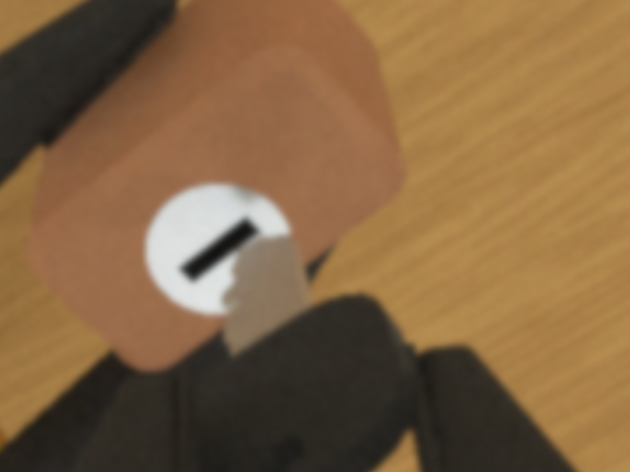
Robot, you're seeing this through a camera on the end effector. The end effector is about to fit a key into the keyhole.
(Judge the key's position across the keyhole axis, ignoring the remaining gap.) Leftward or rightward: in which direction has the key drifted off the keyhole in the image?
Rightward
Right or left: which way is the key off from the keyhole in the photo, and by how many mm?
Right, 3.5 mm
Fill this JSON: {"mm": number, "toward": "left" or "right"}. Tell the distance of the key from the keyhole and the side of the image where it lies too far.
{"mm": 3.5, "toward": "right"}
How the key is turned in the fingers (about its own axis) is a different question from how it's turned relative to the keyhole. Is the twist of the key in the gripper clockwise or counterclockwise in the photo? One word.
counterclockwise
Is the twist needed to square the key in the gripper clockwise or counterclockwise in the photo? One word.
clockwise
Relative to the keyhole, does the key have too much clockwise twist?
Yes.
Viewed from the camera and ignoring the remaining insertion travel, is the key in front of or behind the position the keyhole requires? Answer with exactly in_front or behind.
in_front
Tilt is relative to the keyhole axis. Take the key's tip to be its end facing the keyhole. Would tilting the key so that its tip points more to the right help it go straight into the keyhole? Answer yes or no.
yes
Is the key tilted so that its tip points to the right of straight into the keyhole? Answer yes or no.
no
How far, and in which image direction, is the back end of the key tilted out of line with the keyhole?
3.2° to the right
